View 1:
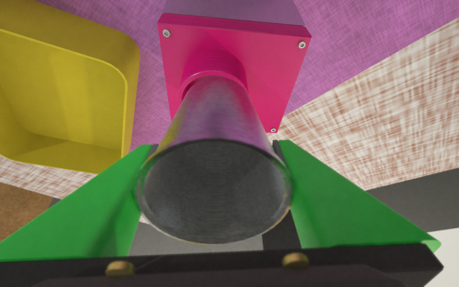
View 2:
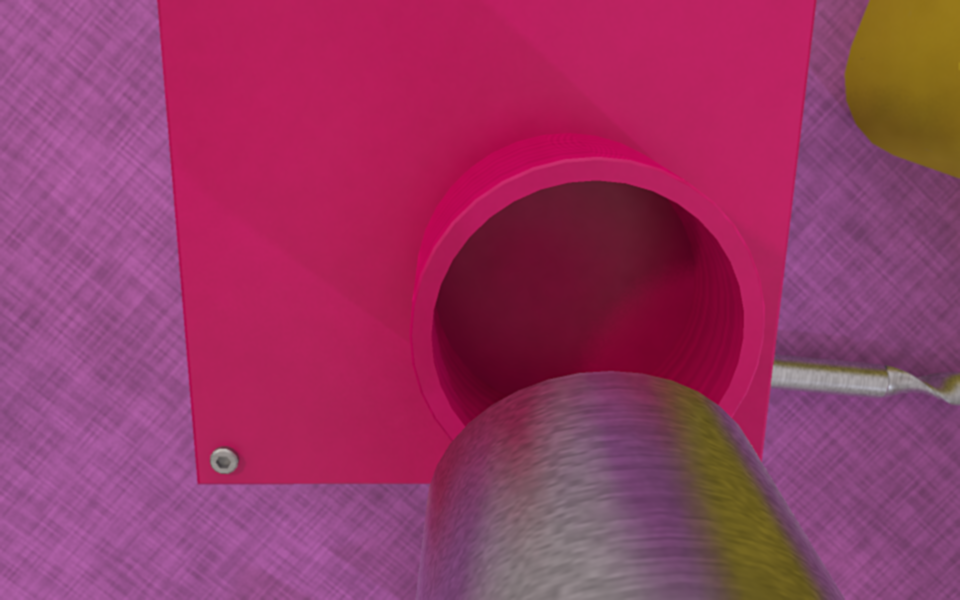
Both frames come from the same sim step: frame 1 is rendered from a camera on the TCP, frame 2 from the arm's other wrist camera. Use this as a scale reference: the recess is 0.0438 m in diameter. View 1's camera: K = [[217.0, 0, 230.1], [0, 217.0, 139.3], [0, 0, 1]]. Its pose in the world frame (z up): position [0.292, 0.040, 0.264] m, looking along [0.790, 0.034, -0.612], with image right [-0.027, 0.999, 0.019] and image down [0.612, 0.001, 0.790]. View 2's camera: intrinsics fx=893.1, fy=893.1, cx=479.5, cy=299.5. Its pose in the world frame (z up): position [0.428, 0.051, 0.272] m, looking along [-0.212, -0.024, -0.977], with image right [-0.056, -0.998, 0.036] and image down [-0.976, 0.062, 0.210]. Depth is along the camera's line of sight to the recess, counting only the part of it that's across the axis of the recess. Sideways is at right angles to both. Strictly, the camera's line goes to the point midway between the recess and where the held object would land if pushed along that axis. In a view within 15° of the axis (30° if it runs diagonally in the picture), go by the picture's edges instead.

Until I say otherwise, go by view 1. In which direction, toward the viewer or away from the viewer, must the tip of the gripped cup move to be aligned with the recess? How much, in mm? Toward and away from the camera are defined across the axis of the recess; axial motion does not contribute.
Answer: Away, 13.5 mm

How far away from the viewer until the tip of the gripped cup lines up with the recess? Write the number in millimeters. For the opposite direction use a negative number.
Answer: 13.5

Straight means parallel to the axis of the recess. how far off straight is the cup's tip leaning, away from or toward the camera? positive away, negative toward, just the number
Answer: +12.7°

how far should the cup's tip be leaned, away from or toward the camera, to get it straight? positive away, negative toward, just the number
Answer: -12.7°

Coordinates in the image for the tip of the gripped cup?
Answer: (217, 110)

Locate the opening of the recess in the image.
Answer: (213, 103)

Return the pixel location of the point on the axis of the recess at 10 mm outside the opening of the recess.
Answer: (213, 112)

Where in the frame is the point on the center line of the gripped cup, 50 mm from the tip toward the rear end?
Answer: (216, 169)

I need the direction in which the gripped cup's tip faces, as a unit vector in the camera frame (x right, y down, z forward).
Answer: [-0.04, -0.57, 0.82]

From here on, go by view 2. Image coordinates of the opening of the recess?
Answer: (588, 336)

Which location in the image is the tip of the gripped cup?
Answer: (593, 509)

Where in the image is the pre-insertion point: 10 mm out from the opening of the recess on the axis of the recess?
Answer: (600, 362)

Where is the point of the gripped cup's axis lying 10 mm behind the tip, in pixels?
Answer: (607, 573)

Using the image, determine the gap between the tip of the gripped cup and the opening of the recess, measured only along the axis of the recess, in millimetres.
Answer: 23.5 mm

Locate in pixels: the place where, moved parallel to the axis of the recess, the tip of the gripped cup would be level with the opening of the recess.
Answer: (567, 425)

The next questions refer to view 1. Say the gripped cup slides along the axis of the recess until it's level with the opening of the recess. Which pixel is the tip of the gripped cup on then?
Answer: (218, 86)
